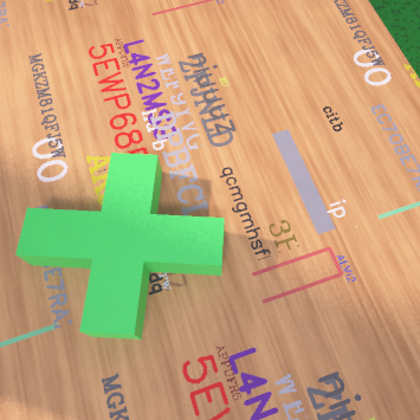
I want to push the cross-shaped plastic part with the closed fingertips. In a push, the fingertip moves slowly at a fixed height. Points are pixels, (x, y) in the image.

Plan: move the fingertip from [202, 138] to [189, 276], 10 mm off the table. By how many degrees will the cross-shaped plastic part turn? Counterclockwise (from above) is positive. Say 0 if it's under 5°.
-39
